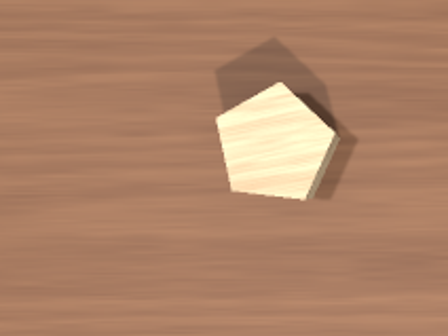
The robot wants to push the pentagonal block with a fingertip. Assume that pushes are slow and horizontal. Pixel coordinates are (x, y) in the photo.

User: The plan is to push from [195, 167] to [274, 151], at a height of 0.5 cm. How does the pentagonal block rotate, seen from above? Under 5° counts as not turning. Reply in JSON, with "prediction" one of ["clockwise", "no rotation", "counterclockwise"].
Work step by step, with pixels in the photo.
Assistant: In the photo, it goes mostly right.
The center of mass is at [279, 147]. Projected to the push's height, it's at [283, 148].
The push's line passes through the center of mass.
Pushing right, through the center of mass, slides it with almost no turn.
Answer: {"prediction": "no rotation"}
